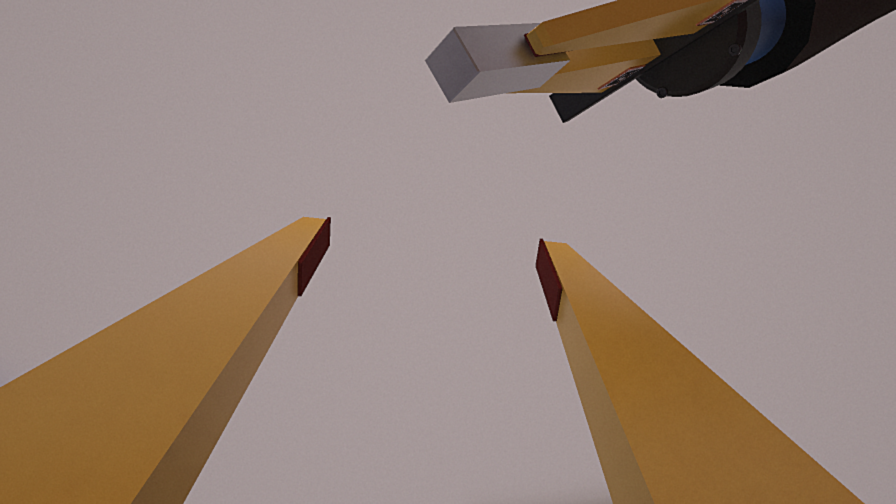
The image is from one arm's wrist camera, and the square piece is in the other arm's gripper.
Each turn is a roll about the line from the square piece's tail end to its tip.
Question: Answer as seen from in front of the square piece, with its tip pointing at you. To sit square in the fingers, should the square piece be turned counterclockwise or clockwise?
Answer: Clockwise
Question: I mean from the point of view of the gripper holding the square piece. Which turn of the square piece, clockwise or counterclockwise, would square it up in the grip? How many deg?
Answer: Counterclockwise, 5.2°
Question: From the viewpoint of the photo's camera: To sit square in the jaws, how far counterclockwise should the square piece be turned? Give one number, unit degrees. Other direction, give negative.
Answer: -5.2
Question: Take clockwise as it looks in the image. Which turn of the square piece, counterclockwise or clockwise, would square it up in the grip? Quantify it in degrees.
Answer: Clockwise, 5.2°
